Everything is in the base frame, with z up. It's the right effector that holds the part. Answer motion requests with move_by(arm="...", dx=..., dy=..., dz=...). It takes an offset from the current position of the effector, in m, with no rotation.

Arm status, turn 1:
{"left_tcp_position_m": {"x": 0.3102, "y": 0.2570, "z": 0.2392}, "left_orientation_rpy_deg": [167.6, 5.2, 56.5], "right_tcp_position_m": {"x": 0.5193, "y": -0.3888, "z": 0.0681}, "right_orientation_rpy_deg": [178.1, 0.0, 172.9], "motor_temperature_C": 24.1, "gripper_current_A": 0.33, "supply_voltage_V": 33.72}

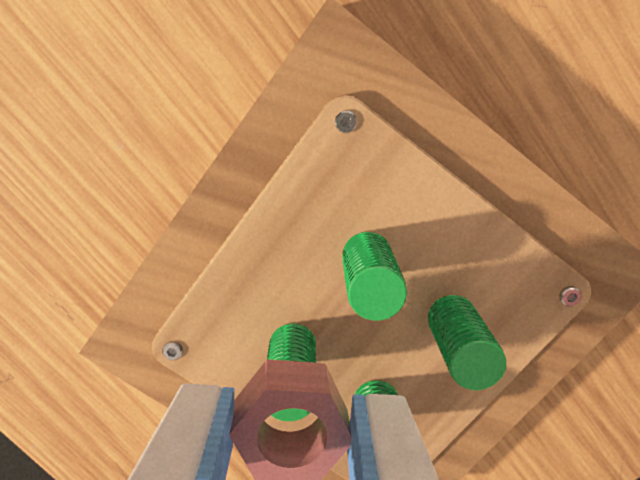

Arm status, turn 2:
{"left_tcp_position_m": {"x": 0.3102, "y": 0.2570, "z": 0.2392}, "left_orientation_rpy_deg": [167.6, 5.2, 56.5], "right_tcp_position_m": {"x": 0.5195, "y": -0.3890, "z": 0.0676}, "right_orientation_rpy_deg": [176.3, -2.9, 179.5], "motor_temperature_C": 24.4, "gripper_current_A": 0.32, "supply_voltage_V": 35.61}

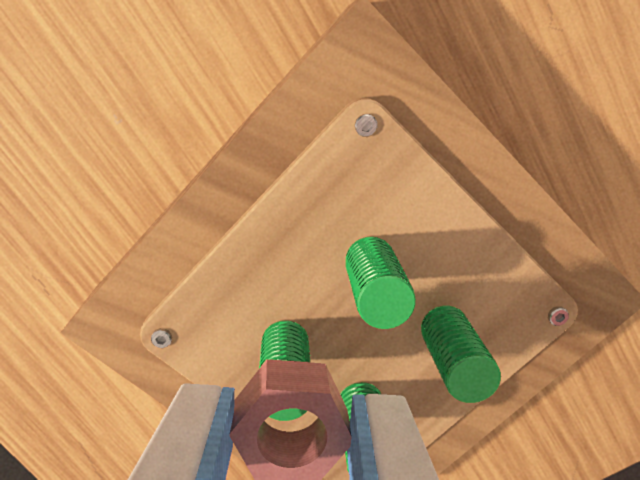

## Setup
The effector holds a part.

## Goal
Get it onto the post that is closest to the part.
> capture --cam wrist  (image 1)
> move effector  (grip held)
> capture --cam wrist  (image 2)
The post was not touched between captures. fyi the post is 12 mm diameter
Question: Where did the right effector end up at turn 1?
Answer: {"x": 0.5193, "y": -0.3888, "z": 0.0681}

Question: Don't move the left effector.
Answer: move_by(arm="left", dx=0.0000, dy=0.0000, dz=0.0000)
